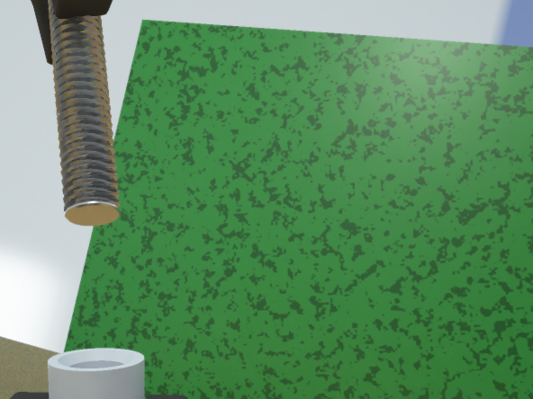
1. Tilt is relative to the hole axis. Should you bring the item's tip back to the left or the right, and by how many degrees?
The left, 3°
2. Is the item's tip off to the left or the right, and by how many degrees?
The right, 3°
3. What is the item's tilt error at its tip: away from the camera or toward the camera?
The tip is off by 21° toward the camera.
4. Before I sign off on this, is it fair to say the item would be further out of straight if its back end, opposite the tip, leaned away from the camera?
Yes
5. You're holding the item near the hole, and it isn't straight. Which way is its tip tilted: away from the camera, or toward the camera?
toward
